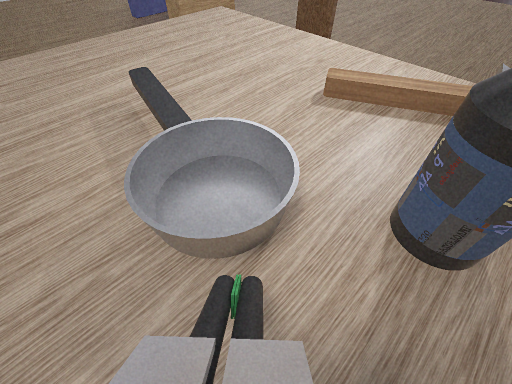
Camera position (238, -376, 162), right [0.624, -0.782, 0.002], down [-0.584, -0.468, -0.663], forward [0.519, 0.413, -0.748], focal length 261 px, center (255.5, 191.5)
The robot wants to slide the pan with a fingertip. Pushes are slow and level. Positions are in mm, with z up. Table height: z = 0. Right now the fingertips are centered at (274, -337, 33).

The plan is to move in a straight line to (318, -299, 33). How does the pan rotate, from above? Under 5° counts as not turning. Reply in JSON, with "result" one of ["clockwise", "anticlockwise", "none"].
{"result": "anticlockwise"}

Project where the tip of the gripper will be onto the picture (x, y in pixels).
(238, 196)

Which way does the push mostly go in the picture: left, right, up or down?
up

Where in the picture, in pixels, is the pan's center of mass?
(209, 176)

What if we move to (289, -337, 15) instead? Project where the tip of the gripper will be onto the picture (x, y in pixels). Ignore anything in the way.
(257, 276)

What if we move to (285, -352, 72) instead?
(281, 246)

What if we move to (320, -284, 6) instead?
(227, 207)

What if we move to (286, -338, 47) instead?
(254, 255)

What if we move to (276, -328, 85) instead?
(215, 209)

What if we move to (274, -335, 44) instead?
(233, 271)
